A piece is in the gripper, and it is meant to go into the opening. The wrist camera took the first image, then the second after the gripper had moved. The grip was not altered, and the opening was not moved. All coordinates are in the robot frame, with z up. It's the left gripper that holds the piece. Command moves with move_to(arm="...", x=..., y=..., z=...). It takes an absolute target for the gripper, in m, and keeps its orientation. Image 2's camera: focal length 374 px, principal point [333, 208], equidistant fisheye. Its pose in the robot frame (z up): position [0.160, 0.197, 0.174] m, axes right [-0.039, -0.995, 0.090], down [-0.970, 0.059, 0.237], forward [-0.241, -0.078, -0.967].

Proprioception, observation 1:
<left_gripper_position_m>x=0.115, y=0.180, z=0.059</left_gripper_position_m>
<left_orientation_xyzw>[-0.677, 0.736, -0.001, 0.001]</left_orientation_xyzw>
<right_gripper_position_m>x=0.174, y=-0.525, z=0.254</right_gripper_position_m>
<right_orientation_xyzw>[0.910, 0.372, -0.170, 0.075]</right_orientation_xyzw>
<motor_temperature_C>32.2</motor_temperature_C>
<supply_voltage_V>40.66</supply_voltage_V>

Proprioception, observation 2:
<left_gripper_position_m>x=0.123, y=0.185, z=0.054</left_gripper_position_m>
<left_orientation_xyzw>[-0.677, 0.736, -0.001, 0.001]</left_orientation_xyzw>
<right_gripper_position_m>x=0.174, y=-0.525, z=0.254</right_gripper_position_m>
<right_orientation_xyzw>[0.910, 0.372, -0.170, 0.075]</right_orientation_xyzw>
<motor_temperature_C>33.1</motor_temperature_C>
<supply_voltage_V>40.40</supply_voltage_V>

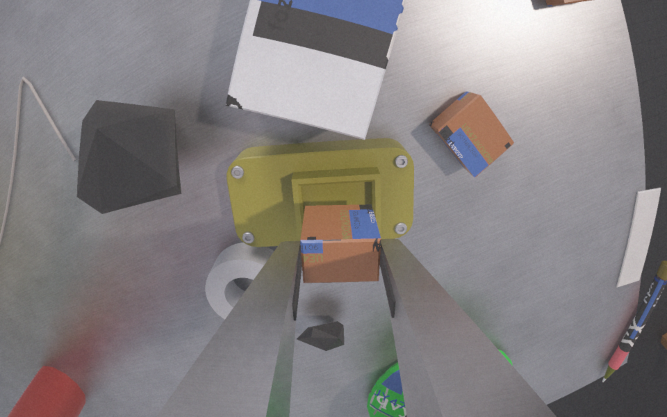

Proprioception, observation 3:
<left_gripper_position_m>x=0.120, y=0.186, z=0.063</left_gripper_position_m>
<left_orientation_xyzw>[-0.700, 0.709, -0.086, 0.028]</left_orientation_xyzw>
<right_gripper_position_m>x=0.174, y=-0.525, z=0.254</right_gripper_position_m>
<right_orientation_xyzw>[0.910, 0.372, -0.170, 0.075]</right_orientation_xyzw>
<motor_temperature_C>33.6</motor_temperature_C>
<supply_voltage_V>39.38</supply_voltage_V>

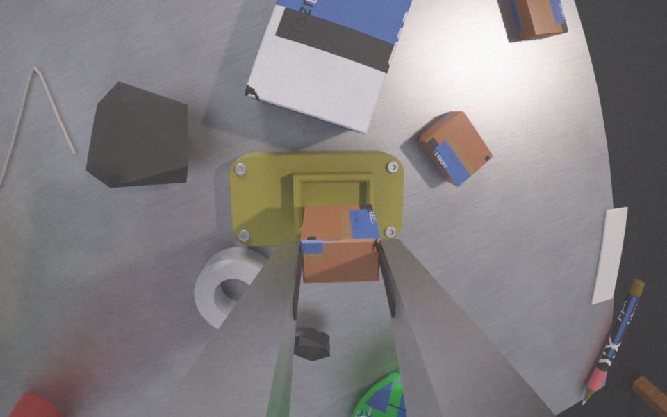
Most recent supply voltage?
39.38 V

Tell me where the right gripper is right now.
x=0.174, y=-0.525, z=0.254
